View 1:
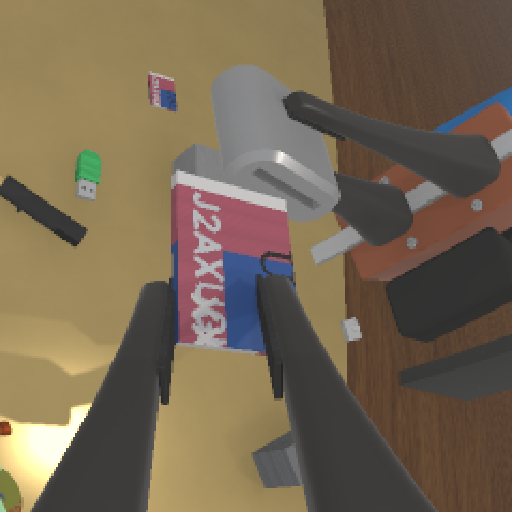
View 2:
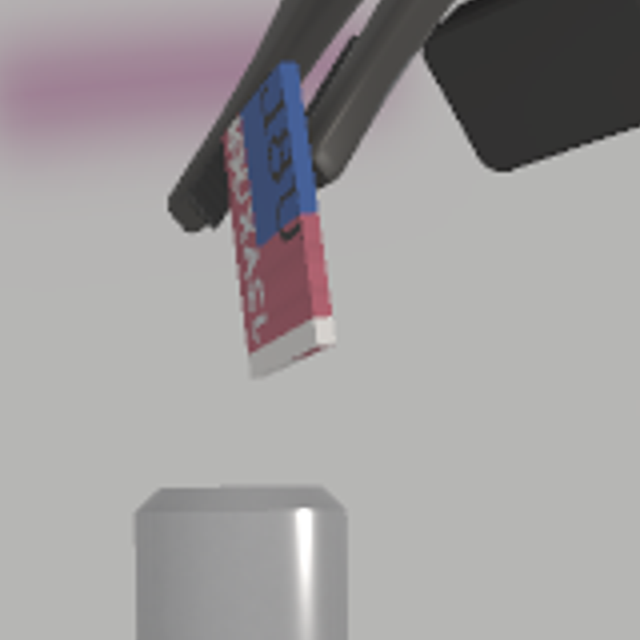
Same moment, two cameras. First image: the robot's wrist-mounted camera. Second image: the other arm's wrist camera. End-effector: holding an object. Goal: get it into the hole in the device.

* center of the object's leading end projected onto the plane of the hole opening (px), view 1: (221, 129)
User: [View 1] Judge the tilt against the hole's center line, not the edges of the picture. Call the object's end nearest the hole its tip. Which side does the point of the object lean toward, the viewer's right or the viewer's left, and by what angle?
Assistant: The viewer's right, 5°
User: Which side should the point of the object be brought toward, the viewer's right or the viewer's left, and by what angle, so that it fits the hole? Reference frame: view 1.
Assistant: The viewer's left, 5°
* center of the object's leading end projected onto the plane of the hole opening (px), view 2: (292, 494)
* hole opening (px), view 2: (254, 490)
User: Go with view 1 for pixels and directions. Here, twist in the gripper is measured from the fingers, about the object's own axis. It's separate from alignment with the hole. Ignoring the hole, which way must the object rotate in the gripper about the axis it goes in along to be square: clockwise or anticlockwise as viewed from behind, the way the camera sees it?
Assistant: anticlockwise
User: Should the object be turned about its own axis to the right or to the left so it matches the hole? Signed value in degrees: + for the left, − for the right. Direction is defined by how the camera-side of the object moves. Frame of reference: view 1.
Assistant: -16
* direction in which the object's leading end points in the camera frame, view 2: [0.12, 0.99, -0.06]
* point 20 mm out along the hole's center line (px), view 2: (250, 266)
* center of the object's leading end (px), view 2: (289, 362)
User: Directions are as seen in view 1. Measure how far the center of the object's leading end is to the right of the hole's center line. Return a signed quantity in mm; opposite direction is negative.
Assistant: -11.9
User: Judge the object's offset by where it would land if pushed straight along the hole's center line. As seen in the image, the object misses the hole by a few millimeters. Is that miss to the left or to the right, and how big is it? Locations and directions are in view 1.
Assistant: To the left, 11.9 mm
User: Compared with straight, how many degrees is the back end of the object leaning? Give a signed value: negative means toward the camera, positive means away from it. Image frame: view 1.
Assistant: +4°
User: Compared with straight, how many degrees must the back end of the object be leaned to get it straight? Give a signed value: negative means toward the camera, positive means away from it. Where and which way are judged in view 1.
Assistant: -4°
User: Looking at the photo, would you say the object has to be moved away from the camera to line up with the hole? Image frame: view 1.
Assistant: Yes
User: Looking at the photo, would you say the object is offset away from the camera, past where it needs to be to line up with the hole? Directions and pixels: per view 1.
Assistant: No
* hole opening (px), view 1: (288, 190)
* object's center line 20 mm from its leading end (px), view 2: (268, 195)
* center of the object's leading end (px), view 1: (230, 187)
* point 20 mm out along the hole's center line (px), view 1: (304, 262)
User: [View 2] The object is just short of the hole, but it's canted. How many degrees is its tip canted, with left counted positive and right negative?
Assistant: -6°
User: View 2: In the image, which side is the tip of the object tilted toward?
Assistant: Right
